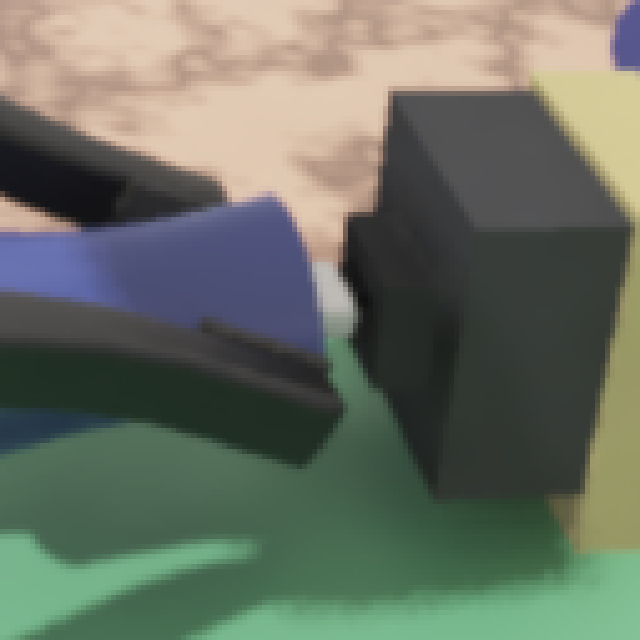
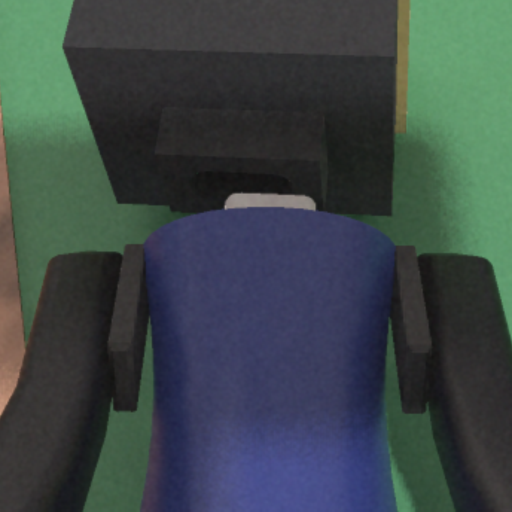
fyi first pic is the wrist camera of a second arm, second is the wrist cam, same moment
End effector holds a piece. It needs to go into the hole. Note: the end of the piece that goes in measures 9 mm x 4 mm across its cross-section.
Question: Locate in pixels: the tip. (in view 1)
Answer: (340, 298)
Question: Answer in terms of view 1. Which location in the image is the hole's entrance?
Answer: (358, 300)
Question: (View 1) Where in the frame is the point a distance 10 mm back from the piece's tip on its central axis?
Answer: (244, 310)
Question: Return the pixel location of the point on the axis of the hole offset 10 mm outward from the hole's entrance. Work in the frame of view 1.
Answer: (261, 302)
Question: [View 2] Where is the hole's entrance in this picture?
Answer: (241, 187)
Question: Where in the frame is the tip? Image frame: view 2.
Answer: (270, 203)
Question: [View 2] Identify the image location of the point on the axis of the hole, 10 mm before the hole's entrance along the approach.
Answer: (230, 275)
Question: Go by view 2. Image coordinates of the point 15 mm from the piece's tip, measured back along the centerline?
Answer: (269, 347)
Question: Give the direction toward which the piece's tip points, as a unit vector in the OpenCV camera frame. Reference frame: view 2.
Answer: [0.01, -0.84, 0.55]
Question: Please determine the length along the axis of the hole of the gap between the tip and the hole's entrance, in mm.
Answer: 2.9
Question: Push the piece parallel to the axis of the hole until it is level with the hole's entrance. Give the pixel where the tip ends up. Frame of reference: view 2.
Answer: (272, 178)
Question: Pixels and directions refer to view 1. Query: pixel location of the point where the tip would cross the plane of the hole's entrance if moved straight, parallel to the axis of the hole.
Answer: (368, 297)
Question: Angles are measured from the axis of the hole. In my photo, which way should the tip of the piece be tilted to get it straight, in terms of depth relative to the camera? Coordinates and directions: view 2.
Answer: Away from the camera
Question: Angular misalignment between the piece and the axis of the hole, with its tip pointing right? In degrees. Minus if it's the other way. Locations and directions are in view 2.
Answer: -5
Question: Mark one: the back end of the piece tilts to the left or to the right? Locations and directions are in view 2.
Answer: right
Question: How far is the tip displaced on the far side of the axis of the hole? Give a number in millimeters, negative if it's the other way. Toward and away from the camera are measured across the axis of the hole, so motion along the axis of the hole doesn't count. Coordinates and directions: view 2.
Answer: -2.6
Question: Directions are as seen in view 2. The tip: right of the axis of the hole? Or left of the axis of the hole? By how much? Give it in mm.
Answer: 3.0 mm right
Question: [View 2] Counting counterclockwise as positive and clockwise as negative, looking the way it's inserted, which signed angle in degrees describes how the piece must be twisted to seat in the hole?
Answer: 9°
